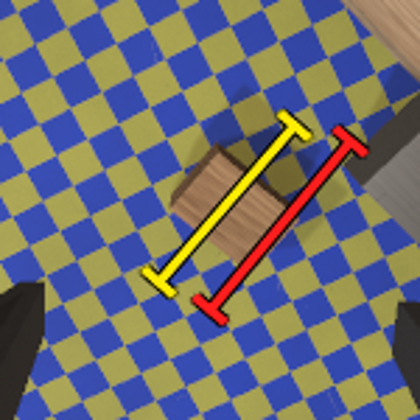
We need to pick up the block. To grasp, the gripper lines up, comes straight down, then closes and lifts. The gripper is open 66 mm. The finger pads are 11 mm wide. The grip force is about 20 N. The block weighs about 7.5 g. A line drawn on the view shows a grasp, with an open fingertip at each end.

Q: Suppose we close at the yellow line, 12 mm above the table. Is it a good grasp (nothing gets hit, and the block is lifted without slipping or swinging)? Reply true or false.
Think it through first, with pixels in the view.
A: Open fingertips: (159, 282) and (294, 125)
Way in: clear.
The fingers overlap it by 4 mm from their tips.
Width at the pads: 22 mm
Once gripped, the pads press on it head-on.
Weight: about 7.5 g
Center of mass: (233, 206), 3 mm horizontally from the middle of where it's gripped
The pads can hold that.
Answer: true
